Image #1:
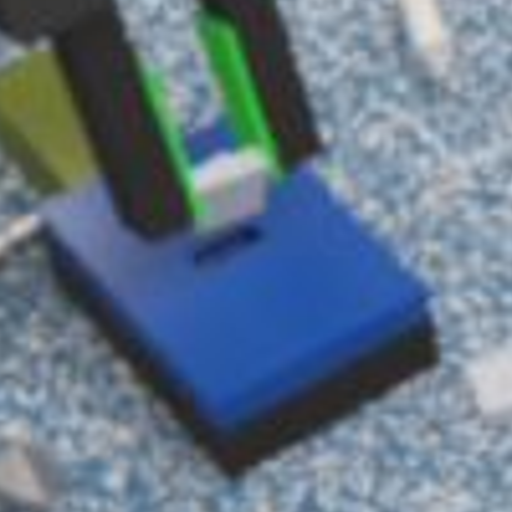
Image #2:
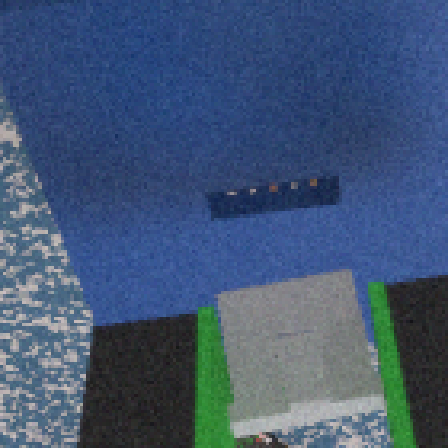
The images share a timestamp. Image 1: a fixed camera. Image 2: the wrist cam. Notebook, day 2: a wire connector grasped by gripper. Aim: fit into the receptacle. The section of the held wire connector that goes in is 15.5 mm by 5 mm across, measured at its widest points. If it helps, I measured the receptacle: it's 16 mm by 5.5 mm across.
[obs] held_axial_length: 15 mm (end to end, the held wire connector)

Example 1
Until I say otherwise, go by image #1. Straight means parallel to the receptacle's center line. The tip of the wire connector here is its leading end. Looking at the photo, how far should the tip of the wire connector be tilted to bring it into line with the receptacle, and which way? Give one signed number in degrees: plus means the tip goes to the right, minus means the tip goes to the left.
8°
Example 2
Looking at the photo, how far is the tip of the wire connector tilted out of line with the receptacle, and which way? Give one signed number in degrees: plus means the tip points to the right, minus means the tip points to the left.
-8°
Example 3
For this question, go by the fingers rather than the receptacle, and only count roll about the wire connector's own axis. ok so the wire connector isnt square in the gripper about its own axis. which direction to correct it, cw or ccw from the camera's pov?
ccw
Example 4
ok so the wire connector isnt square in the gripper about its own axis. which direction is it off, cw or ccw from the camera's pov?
cw
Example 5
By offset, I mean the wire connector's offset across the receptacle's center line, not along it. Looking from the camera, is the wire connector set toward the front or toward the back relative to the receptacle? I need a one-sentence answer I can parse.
It is set toward the front.
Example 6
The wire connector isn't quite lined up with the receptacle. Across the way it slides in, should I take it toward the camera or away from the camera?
away
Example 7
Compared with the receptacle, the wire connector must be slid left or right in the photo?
Left
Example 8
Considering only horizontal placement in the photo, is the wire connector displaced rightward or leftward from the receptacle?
It's displaced rightward.
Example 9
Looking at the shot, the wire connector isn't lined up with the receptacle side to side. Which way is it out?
Right
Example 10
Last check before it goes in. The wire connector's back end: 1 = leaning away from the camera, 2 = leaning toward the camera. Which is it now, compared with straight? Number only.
2
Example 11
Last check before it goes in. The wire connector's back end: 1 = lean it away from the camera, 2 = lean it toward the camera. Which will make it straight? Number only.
1
